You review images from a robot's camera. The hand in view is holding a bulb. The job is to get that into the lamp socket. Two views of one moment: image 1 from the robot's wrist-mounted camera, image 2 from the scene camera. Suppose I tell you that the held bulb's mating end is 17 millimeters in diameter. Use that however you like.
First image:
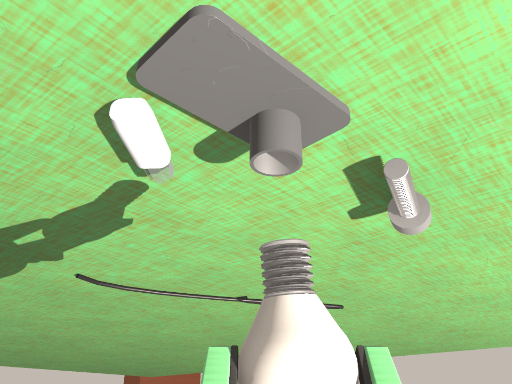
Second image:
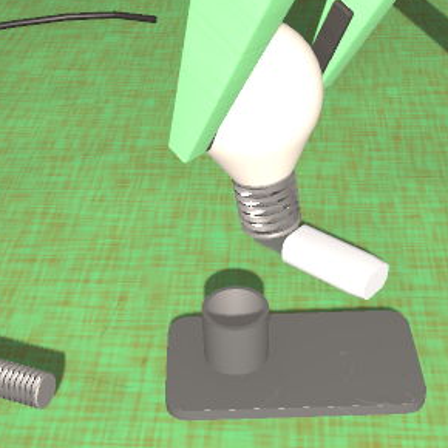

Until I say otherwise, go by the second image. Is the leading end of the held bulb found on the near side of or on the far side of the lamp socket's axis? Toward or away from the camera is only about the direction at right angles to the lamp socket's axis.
near side
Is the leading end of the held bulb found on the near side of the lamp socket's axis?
yes
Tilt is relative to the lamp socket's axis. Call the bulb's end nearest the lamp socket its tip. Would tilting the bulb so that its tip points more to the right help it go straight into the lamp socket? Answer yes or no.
no
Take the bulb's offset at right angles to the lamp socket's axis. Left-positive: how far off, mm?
-10.7 mm
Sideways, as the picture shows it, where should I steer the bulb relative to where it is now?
Further left
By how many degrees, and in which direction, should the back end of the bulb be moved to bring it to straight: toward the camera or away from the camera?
2°, toward the camera
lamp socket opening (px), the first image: [276, 163]
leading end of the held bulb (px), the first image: [284, 244]
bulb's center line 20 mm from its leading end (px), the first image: [290, 307]
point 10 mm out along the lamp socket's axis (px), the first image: [276, 185]
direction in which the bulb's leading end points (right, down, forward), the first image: [-0.08, -0.94, 0.34]
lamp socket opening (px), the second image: [235, 307]
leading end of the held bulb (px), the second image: [271, 222]
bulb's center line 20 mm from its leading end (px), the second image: [260, 158]
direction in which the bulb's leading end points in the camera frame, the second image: [0.18, 0.75, 0.63]
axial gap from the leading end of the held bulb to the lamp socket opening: 40.7 mm
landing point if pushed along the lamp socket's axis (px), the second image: [270, 332]
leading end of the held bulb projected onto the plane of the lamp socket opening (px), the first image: [281, 141]
